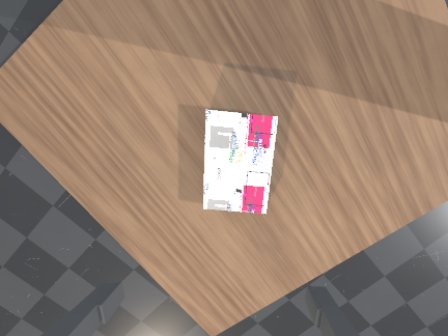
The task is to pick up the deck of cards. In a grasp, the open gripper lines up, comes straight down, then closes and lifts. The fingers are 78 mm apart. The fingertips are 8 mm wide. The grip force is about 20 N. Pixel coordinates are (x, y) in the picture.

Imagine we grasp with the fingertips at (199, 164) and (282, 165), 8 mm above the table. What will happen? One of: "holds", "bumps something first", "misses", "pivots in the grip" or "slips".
holds
